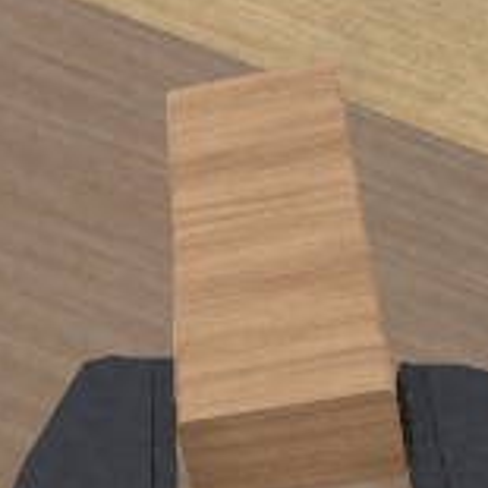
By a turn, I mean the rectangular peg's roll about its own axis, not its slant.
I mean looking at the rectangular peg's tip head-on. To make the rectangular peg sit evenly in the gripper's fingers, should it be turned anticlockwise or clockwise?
Anticlockwise

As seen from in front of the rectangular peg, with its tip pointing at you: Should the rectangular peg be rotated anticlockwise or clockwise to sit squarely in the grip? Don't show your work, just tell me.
Anticlockwise

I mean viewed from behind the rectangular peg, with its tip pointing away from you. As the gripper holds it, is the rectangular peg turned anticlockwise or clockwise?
Anticlockwise
